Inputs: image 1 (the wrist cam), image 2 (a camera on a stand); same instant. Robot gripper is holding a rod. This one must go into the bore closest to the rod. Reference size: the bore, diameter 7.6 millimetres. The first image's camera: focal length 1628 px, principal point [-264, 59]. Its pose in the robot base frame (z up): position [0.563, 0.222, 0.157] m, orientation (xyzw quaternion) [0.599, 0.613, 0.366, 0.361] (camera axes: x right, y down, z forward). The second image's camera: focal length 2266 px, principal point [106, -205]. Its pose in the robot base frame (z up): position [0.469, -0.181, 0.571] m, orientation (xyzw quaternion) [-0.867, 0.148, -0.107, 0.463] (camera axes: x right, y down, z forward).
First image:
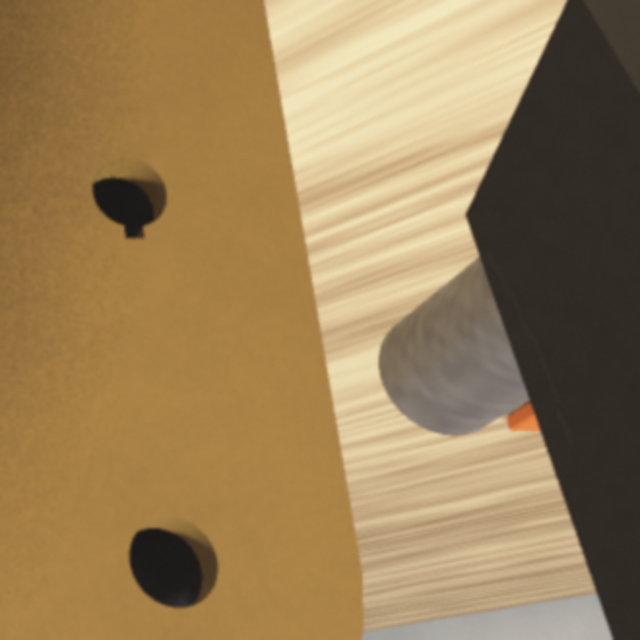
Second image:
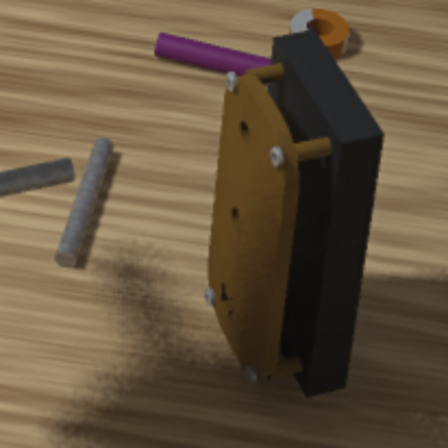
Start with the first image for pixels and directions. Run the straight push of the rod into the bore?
Yes. It's lined up and straight, so push it straight in.
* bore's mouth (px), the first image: [173, 561]
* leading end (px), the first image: [440, 373]
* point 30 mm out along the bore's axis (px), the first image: [295, 476]
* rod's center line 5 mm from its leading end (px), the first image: [480, 346]
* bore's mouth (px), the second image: [245, 133]
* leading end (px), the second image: [70, 169]
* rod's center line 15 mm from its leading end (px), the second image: [20, 180]
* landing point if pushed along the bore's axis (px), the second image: [245, 133]
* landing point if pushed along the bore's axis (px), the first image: [173, 561]
